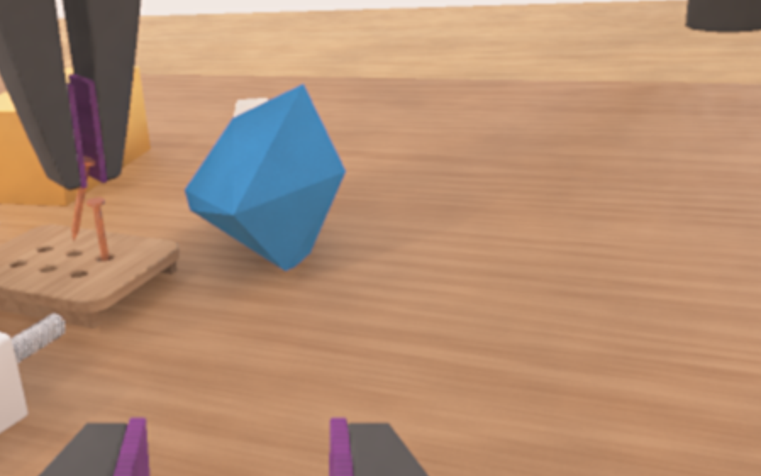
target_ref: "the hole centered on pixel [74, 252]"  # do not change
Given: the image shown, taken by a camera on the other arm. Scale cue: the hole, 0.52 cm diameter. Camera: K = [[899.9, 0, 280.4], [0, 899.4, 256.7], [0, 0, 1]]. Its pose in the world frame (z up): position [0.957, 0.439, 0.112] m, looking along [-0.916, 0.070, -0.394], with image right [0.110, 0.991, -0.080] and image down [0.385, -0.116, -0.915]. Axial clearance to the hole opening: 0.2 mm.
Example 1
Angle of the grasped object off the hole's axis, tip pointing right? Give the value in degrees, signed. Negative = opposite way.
-18
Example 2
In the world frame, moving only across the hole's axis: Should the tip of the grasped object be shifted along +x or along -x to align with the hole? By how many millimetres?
+x, 9.5 mm
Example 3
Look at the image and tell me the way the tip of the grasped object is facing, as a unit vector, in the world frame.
[-0.01, -0.31, -0.95]
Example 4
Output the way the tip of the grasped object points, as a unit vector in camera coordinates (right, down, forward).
[-0.23, 0.90, 0.36]
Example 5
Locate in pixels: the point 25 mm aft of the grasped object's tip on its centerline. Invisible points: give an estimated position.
[85, 167]
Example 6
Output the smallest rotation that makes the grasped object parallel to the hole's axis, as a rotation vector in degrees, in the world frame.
[18, -1, 0]
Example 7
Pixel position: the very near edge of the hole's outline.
[75, 255]
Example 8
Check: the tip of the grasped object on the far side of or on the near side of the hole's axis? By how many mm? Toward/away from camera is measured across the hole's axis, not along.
far side, 9.6 mm
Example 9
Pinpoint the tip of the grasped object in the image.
[73, 241]
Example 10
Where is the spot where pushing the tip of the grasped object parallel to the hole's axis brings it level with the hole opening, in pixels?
[73, 241]
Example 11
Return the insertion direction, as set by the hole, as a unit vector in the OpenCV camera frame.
[0.08, 0.92, 0.39]
